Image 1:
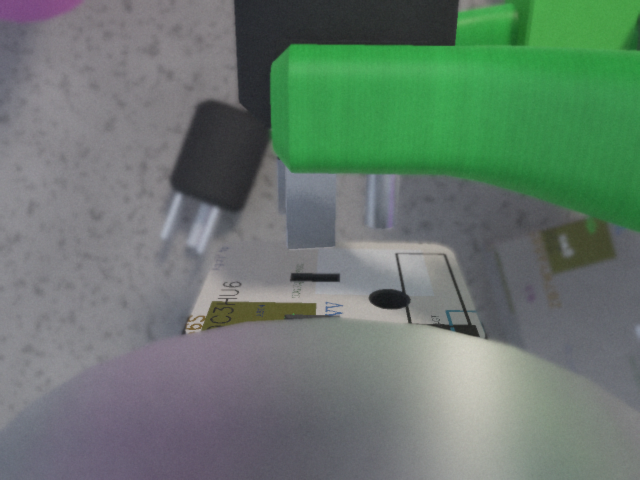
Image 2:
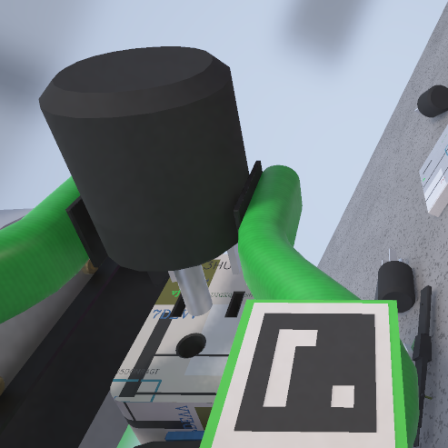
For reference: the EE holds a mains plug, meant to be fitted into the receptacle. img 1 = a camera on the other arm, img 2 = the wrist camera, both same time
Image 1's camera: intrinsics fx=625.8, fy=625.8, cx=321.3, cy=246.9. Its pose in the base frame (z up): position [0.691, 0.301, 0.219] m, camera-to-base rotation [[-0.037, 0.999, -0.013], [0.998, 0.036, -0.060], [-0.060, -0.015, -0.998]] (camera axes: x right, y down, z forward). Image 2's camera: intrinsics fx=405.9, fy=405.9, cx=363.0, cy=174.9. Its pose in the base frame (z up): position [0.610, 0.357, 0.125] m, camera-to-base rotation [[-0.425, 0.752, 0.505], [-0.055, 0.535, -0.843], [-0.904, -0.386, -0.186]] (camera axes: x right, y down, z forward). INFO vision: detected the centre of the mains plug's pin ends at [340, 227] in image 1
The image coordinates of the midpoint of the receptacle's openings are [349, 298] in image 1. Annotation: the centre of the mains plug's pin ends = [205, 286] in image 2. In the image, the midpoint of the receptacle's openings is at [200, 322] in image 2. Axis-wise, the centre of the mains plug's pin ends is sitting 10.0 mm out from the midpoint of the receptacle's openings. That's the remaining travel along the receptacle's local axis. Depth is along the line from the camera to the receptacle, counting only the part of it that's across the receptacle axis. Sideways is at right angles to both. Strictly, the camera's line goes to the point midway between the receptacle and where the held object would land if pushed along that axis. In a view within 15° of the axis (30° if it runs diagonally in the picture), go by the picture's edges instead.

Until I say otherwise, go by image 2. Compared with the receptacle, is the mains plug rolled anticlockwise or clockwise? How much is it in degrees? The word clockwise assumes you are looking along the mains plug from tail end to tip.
10° anticlockwise

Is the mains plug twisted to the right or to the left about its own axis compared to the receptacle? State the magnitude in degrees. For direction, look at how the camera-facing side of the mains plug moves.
10° right

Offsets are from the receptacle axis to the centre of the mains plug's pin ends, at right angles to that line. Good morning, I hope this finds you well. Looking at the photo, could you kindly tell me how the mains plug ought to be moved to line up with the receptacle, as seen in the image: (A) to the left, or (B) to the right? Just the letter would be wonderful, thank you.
A

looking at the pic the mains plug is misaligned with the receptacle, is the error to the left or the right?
to the right
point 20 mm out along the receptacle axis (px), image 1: [352, 165]
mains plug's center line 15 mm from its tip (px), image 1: [342, 123]
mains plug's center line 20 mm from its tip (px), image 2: [182, 211]
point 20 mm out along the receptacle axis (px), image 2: [178, 256]
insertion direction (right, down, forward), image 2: [0.00, 0.84, 0.54]
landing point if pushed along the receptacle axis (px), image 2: [214, 316]
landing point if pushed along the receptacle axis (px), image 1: [338, 289]
